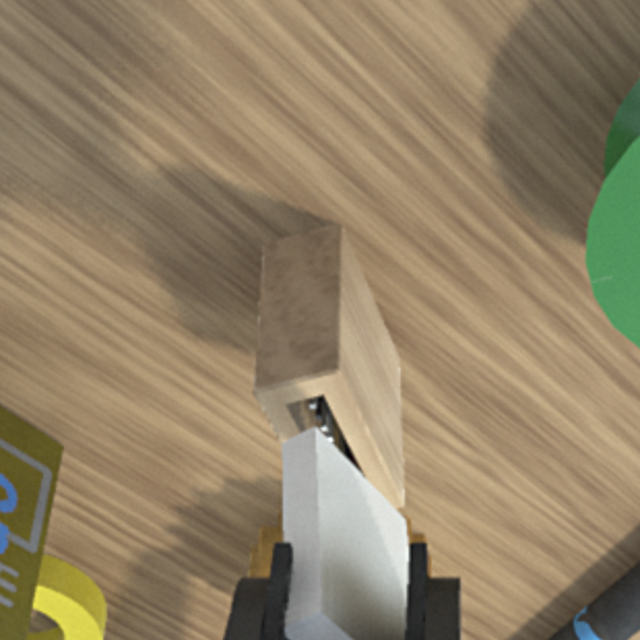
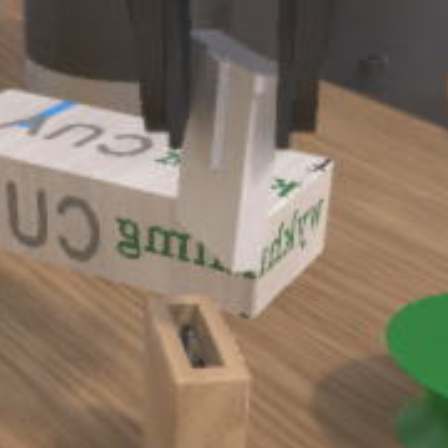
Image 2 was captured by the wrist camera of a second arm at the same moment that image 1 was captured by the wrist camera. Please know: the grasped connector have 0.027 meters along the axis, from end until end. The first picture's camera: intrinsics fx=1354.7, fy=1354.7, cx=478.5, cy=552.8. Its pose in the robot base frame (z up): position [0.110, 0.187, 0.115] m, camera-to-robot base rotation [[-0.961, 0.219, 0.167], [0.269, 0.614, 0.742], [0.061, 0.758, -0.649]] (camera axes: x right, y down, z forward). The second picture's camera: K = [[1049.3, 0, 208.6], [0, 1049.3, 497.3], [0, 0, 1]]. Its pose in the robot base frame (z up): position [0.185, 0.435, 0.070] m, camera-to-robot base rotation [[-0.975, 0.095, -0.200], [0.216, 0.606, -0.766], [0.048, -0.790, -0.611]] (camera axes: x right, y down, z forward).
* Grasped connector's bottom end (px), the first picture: (346, 481)
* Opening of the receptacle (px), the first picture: (332, 453)
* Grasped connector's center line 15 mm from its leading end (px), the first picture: (351, 579)
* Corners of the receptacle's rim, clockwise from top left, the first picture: (284, 404), (323, 394), (376, 498), (340, 507)
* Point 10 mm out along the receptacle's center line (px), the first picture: (331, 512)
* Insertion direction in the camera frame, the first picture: [-0.06, -0.76, 0.65]
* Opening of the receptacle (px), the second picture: (194, 334)
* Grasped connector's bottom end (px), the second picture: (216, 244)
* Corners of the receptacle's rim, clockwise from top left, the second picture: (166, 304), (197, 303), (225, 366), (191, 368)
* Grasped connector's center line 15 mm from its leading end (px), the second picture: (226, 143)
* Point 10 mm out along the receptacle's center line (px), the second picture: (197, 272)
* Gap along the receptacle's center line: 11.3 mm
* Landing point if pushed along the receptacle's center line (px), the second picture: (212, 313)
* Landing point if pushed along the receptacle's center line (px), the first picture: (346, 413)
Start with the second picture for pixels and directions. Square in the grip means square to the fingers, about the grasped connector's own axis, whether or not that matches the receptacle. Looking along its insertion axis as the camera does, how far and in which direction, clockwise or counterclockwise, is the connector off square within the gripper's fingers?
It's 29° counterclockwise off square in the fingers.
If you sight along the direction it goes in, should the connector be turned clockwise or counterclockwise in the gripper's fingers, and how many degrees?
Clockwise, 29 degrees
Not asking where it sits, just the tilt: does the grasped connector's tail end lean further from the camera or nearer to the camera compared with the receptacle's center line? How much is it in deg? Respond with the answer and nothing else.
0°
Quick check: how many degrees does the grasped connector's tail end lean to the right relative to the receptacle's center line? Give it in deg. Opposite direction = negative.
3
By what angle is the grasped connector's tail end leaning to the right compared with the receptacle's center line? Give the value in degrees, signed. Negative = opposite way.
3
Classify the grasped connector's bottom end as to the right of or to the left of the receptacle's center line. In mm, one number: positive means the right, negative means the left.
2.5
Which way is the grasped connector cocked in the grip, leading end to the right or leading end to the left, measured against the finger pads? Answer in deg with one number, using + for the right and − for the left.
-6
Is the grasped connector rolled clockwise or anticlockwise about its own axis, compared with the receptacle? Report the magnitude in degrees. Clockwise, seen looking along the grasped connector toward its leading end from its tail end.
14° anticlockwise
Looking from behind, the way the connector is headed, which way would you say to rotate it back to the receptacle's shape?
Clockwise.
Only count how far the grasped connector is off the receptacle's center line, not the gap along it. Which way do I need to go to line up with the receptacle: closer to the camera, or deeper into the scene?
Closer to the camera.
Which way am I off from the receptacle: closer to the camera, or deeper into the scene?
Deeper into the scene.
